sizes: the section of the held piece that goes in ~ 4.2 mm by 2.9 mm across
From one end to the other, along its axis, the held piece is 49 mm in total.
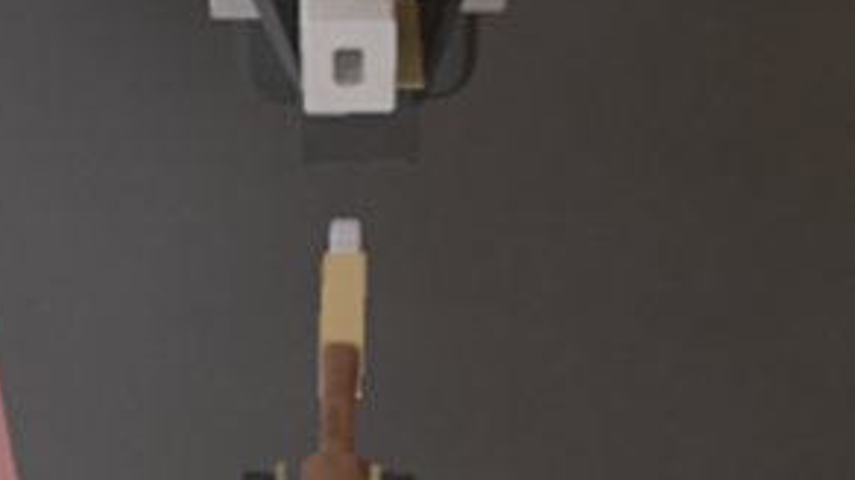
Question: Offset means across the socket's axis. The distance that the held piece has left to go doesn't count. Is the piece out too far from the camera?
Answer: Yes

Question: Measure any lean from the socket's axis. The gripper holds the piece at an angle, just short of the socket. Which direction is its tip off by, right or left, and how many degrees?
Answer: Right, 2 degrees

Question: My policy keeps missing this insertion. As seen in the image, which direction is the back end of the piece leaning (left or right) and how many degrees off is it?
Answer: Left, 2 degrees

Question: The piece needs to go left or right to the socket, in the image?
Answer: Right
